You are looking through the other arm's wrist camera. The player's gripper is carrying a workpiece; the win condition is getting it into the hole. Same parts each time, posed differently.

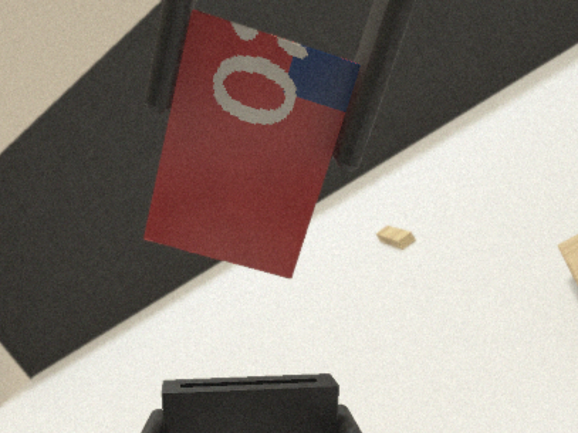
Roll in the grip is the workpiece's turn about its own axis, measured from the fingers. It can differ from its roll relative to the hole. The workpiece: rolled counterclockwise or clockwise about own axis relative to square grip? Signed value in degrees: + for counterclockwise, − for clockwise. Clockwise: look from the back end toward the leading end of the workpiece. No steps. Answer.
0
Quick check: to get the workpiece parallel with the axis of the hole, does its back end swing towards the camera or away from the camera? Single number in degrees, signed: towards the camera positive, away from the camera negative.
-11
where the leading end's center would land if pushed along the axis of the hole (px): (223, 395)

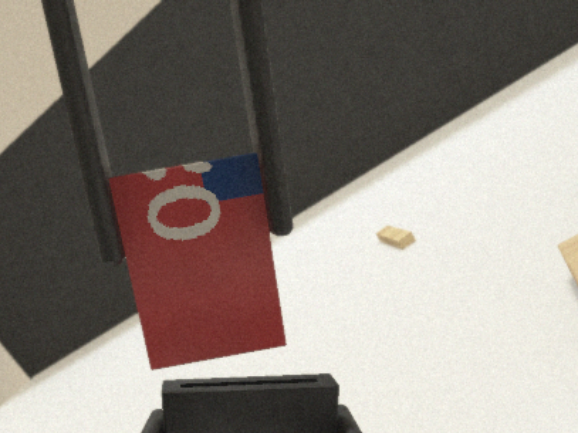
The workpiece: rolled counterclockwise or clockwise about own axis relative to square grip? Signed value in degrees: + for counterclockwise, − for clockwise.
0
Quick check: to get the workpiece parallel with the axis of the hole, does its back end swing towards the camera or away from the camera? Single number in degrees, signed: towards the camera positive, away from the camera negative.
0
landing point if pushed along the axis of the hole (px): (219, 384)

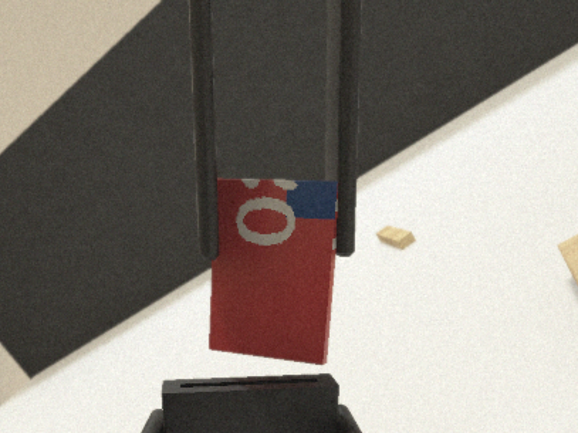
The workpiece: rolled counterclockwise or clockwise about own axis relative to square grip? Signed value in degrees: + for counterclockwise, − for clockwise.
-31
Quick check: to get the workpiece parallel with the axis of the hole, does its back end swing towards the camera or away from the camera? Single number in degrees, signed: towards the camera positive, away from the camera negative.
+4
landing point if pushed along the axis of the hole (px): (266, 368)

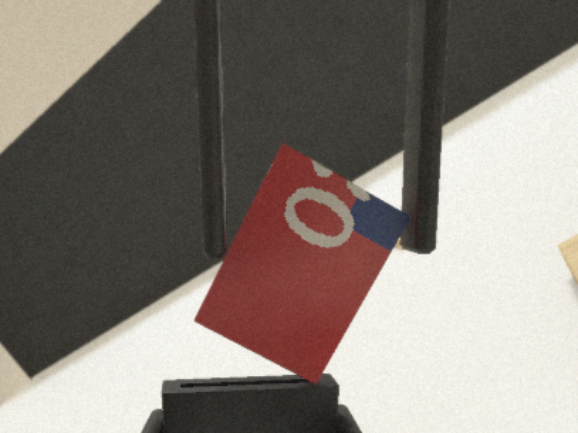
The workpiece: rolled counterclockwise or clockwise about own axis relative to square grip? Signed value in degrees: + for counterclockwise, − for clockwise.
0
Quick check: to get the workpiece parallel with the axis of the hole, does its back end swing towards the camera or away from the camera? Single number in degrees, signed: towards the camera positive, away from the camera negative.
+2
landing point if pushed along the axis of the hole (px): (255, 385)

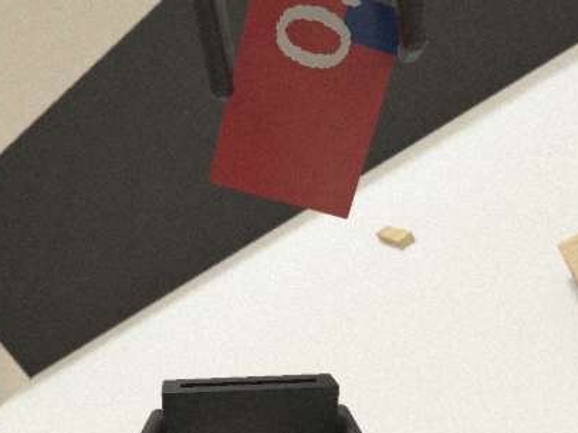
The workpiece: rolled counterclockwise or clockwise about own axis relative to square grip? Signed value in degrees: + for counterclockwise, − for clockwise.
+12
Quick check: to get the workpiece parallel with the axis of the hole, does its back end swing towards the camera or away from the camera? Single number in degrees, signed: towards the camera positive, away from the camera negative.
+1
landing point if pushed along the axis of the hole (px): (279, 379)
